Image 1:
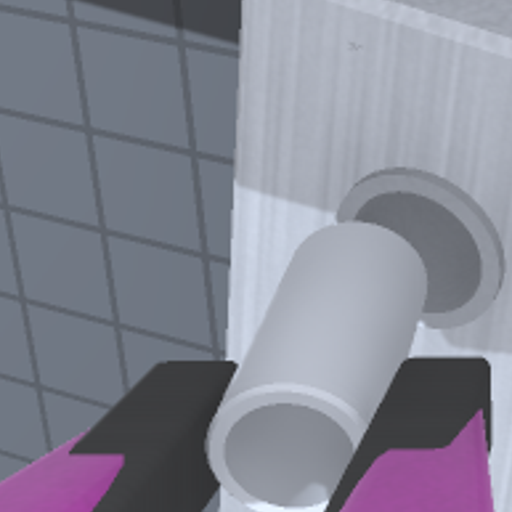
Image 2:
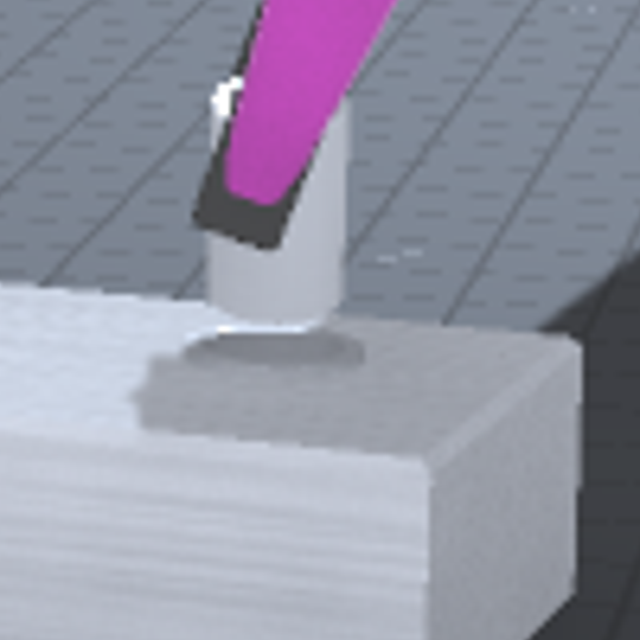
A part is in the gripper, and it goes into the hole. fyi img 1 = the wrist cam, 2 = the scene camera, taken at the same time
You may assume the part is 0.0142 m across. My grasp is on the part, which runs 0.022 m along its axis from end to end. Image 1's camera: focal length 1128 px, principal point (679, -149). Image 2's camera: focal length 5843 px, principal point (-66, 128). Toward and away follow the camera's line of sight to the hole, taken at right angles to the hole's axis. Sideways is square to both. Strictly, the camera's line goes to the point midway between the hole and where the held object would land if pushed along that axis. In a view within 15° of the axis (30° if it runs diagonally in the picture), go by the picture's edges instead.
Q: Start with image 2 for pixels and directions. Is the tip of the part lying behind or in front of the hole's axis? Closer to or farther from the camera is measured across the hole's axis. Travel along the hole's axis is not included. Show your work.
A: Image 2: tip at (274, 292), hole at (274, 345)
Image 1: tip at (358, 281), hole at (415, 253)
Let g be the gap along the axis, d the offset away from image 2's camera, and s the offset to the right in image 2
s ≈ -0.1 mm
In image 2 it looks 5.6 mm out along the axis: 0.97 g + 0.22 d = 5.6
In image 1 it looks -3.0 mm across the axis (right is positive): -0.77 d - 0.64 s = -3.0
Solving: g = 4.9 mm, d = 4.0 mm
Final answer: Behind
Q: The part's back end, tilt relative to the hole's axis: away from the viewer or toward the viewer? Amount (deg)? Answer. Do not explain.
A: 16° toward
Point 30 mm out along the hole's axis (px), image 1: (241, 488)
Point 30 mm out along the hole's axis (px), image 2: (281, 63)
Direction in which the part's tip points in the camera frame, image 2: [0.00, 0.89, 0.45]
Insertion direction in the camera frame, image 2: [-0.02, 0.98, 0.19]
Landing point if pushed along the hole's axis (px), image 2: (273, 337)
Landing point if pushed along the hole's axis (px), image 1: (381, 251)
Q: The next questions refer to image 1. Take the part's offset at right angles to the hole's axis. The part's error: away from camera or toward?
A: Away from the camera.
